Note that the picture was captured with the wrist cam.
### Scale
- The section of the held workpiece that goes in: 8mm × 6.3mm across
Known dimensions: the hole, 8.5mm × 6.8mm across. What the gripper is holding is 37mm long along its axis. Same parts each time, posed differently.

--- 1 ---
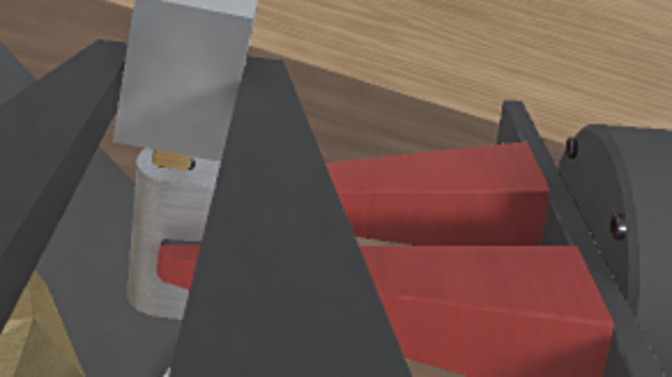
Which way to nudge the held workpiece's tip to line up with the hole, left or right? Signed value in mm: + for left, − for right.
-1

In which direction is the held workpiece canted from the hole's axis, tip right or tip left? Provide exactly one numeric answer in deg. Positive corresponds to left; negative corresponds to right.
+5

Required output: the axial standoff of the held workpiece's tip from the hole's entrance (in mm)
3

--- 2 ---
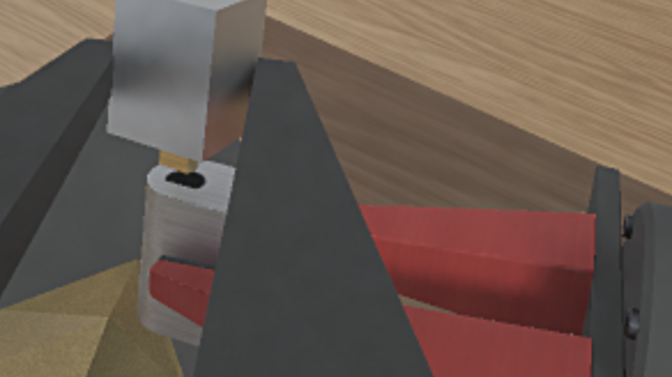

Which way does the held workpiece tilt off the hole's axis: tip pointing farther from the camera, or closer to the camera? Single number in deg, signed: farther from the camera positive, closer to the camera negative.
-2

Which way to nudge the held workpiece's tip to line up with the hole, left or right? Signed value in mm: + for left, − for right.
-2

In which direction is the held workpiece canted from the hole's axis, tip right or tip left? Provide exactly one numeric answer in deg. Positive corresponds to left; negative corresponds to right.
0

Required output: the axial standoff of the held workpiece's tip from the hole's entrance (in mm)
5

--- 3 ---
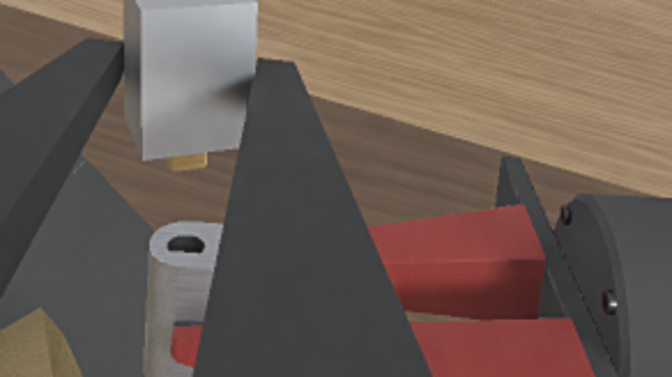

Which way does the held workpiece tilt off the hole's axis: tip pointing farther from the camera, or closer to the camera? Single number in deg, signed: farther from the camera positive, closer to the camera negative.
0

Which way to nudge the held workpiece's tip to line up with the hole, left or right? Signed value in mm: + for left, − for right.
-1

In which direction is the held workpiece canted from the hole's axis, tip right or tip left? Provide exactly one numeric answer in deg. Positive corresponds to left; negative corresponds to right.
-3

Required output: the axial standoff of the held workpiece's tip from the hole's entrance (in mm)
24

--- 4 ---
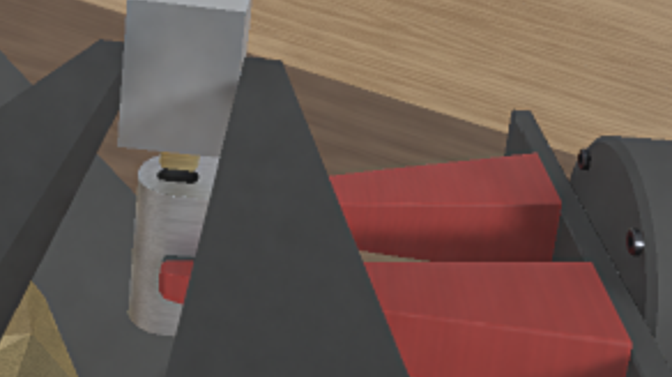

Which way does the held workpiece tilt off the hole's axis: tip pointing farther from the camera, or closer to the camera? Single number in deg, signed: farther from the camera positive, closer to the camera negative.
0

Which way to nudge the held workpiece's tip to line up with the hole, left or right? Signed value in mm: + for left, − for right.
0

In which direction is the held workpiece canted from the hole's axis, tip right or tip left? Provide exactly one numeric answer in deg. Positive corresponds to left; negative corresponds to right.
0

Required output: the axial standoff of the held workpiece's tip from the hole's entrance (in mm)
3

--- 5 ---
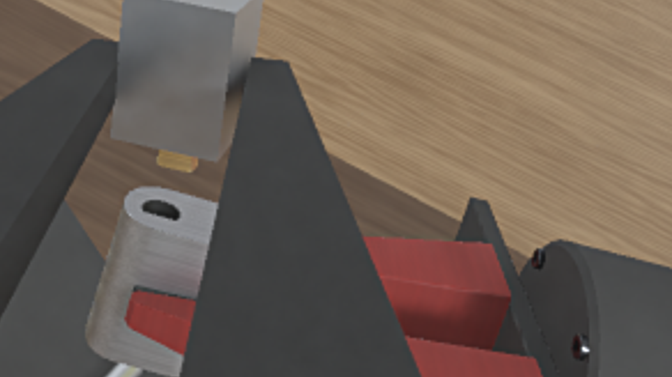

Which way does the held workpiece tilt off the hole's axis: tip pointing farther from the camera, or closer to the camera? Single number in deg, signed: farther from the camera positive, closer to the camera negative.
+2

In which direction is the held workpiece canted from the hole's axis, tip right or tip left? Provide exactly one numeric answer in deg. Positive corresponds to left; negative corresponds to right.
-10

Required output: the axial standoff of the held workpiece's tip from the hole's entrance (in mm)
14

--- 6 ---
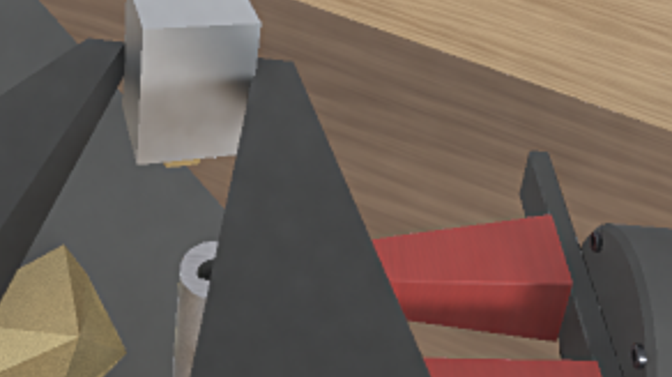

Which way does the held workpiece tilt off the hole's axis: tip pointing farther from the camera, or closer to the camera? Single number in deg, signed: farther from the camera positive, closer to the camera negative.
0

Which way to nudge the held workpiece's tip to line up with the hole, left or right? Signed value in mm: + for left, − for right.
-10

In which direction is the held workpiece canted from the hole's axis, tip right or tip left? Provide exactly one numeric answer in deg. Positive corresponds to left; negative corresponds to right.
0

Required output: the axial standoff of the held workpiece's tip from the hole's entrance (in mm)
28

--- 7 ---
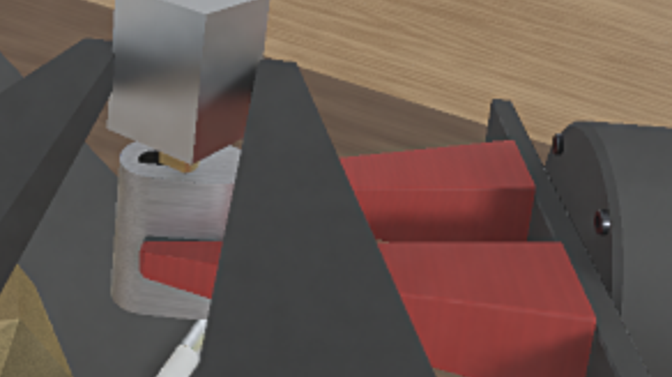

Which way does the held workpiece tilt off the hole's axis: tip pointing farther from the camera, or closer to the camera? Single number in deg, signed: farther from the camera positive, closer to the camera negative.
0

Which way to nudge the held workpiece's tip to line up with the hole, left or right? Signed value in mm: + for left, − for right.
+4

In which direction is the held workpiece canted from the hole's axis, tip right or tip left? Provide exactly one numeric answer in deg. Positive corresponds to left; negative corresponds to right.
0

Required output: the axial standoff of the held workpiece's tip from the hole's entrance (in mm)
2

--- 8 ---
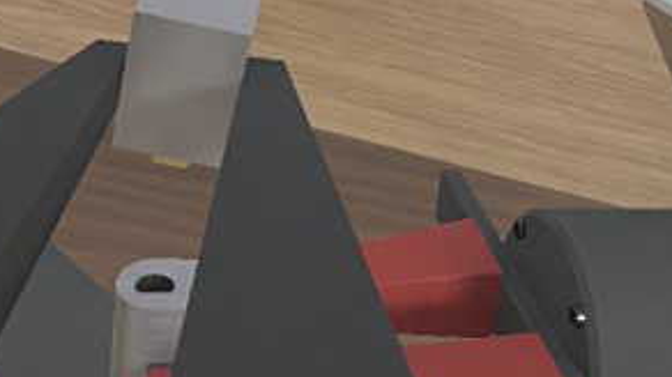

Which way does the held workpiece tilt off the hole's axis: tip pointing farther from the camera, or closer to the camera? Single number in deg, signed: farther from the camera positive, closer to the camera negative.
+9

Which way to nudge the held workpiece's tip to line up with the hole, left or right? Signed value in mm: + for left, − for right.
+1

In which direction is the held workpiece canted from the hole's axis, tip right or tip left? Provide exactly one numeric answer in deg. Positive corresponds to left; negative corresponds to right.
+5

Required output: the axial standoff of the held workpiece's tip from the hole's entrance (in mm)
29
